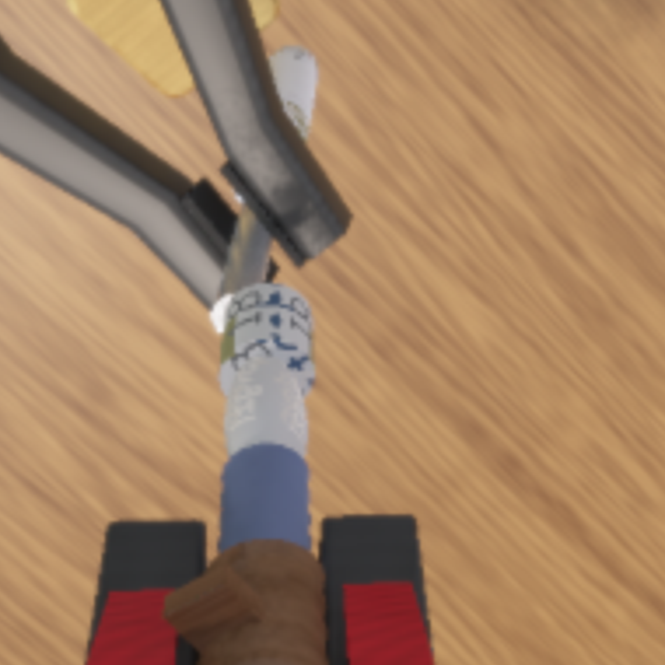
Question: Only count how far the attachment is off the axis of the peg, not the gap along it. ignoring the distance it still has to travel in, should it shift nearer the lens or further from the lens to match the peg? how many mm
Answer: further from the lens, 4.7 mm

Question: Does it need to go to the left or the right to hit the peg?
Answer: left

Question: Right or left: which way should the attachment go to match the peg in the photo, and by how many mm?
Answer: Left, 4.3 mm

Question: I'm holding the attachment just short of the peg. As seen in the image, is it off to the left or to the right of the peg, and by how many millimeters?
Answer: To the right, 4.3 mm

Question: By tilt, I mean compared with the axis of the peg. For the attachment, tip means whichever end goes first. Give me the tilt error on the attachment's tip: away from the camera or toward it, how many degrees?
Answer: Toward the camera, 10°

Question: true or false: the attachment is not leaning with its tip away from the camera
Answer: true

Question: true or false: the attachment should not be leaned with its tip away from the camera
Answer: false

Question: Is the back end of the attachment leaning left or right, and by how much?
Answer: Right, 6°
